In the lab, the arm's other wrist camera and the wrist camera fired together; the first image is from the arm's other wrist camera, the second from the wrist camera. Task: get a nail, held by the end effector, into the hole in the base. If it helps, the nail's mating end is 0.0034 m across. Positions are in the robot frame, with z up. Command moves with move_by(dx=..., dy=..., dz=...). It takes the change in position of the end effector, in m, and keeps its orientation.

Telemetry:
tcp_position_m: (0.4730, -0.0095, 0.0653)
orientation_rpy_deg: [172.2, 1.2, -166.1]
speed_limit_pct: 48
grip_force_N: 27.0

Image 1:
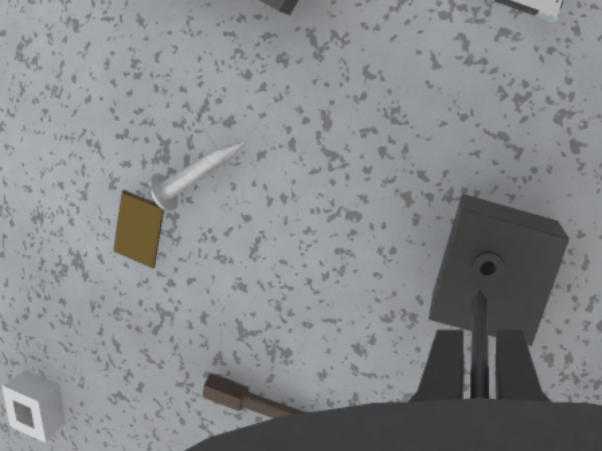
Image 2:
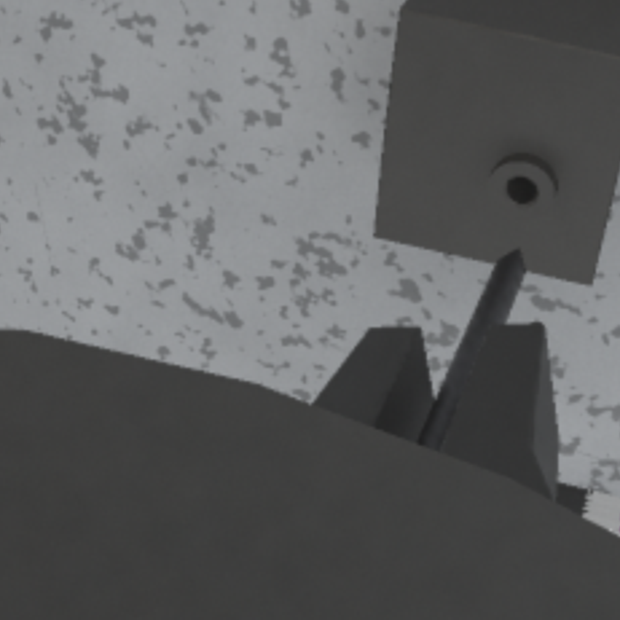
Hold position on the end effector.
move_by(dx=0.0000, dy=0.0000, dz=0.0000)
